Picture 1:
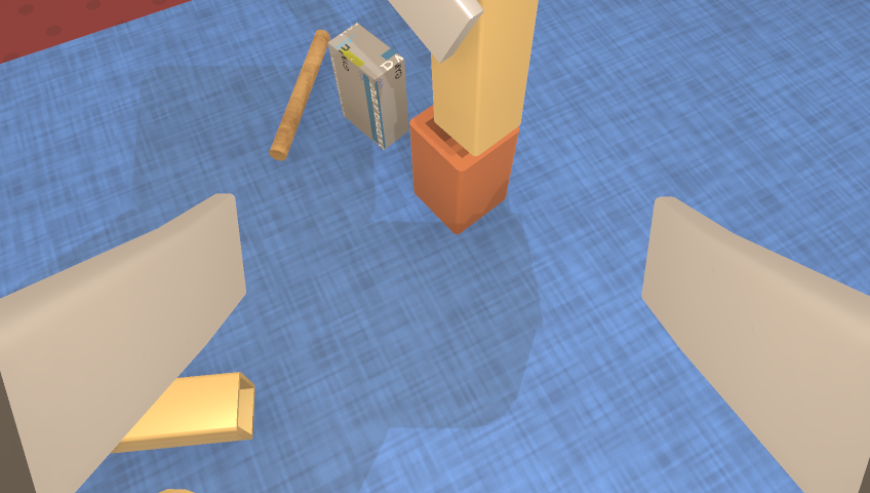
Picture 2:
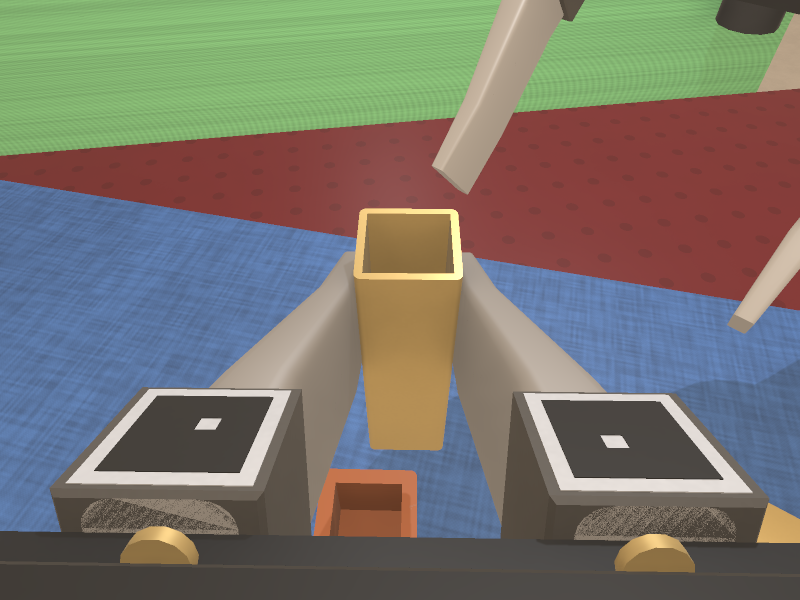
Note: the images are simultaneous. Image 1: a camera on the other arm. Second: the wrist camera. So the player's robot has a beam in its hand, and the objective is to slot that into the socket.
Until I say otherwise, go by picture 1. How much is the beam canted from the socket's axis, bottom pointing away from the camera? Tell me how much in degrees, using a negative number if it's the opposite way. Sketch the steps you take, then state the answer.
Bottom at (477, 121)
30 mm back along its center line: (480, 46)
If it were straight, that would be at (484, 49)
The difference has a component of 2.5 px away from the camera
At about 2.75 px/mm, that's 2.5 / 2.75 = 0.9 mm
Its tail end leans asin(0.9 / 30) = 2° that way, so its bottom points towards the camera
Final answer: -2
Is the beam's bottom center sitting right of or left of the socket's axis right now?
Right
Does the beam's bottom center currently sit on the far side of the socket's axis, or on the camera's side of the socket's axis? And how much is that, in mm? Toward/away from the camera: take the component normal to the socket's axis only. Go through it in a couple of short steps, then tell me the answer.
Picture 1: bottom at (477, 121), socket at (464, 125)
Picture 2: bottom at (406, 417), socket at (366, 516)
Let g be the gap along the axis, d the offset away from picture 1's camera, and s the offset to the right in picture 1
s ≈ 4.3 mm
In picture 1 it looks 1.5 mm out along the axis: 0.63 g + 0.78 d - 0.01 s = 1.5
In picture 2 it looks 24.4 mm out along the axis: 0.39 g - 0.52 d + 0.77 s = 24.4
Solving: g = 27.3 mm, d = -20.1 mm
Final answer: Camera's side, 20.1 mm
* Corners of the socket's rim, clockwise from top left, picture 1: (424, 123), (466, 95), (504, 128), (461, 158)
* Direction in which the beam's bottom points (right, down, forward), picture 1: [0.03, 0.48, 0.87]
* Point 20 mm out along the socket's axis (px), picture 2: (363, 486)
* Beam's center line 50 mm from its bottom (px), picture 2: (407, 300)
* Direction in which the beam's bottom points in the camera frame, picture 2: [0.00, 0.66, 0.75]
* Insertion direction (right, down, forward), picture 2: [0.00, 0.70, 0.72]
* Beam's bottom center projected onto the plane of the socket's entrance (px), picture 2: (406, 463)
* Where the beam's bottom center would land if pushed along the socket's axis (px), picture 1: (472, 172)
